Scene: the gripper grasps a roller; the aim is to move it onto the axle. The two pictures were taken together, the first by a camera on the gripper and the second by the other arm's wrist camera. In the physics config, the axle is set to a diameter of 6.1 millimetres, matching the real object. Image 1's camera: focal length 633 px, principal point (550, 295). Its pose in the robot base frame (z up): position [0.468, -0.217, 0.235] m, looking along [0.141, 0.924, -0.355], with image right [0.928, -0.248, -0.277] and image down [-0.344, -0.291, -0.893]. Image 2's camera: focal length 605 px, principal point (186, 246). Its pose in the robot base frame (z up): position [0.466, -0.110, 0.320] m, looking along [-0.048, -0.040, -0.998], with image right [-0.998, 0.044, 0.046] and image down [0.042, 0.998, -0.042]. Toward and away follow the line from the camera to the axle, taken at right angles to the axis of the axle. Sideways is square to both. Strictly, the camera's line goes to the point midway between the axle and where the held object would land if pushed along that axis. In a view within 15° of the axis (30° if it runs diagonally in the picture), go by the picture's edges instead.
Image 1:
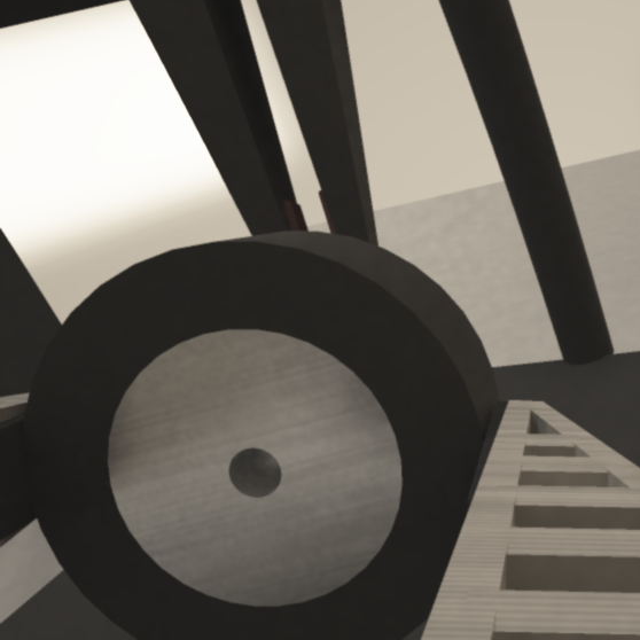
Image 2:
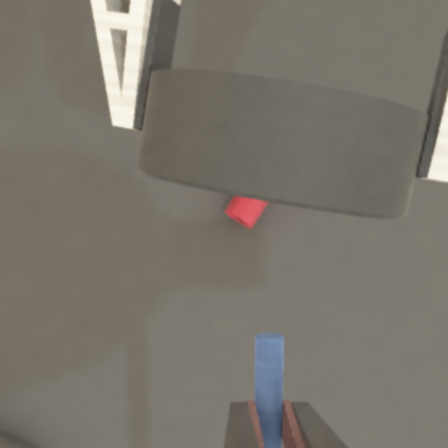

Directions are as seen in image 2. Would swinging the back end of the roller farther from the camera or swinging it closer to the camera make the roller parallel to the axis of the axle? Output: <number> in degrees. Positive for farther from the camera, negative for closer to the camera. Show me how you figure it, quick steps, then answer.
If it were straight, the roller would be seen about 89° from end-on
It's seen about 87° from end-on
Its back end leans 89 - 87 = 2° closer to the camera, so its leading end points farther from the camera
Answer: 2

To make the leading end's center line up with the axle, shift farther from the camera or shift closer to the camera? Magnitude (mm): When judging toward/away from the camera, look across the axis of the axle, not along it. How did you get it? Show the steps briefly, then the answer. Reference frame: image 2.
Image 2: leading end at (267, 193), axle at (269, 335)
Image 1: leading end at (316, 415), axle at (339, 358)
Let g be the gap along the axis, d the offset away from image 2's camera, and s the offset to the right in image 2
s ≈ -0.9 mm
In image 2 it looks 29.4 mm out along the axis: 0.97 g + 0.25 d = 29.4
In image 1 it looks 9.0 mm out along the axis: 0.3 g + 0.74 d + 0.61 s = 9.0
Solving: g = 30.1 mm, d = 0.7 mm
Answer: Closer, 0.7 mm

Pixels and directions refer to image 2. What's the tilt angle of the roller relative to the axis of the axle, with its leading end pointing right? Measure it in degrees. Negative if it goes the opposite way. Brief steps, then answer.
Leading end at (267, 193)
10 mm back along its center line: (276, 145)
If it were straight, that would be at (267, 145)
The difference has a component of 8.5 px right
At about 4.87 px/mm, that's 8.5 / 4.87 = 1.7 mm
Its back end leans asin(1.7 / 10) = 10° that way, so its leading end points left
Answer: -10
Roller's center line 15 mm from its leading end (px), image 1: (272, 456)
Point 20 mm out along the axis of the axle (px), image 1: (321, 390)
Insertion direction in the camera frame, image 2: [0.00, 0.99, 0.11]
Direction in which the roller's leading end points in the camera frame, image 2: [-0.17, 0.97, 0.16]
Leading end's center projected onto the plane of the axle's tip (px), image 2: (265, 334)
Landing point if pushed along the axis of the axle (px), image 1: (345, 362)

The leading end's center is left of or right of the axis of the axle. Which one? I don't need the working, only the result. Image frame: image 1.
Right

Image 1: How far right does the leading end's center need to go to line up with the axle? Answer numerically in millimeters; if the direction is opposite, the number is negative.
-1.3
